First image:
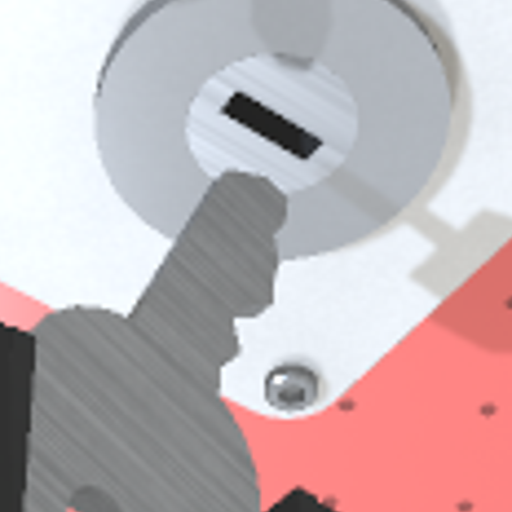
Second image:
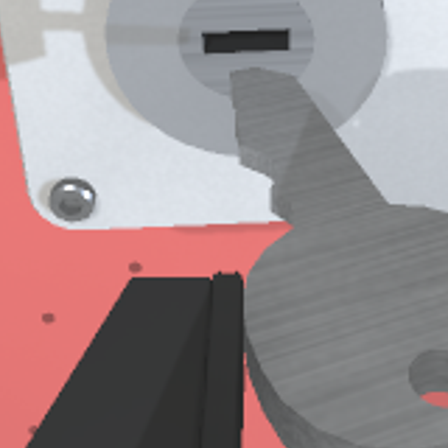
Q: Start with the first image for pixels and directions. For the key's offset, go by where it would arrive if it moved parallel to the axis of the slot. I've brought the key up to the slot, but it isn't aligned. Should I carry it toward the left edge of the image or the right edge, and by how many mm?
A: The right edge, 0.9 mm
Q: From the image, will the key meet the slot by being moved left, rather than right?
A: No
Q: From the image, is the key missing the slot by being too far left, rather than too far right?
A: Yes
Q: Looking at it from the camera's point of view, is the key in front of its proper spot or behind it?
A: behind
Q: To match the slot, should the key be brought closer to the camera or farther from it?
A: Closer
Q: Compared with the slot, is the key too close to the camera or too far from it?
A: Too far
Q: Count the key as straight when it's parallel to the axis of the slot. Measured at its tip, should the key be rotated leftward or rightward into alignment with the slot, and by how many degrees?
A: Leftward, 20°
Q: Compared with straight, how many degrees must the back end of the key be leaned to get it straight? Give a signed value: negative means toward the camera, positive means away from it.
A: +9°
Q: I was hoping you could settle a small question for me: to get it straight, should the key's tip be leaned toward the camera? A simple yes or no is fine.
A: Yes
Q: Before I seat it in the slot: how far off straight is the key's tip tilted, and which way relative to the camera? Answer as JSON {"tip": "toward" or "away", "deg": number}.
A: {"tip": "away", "deg": 9}
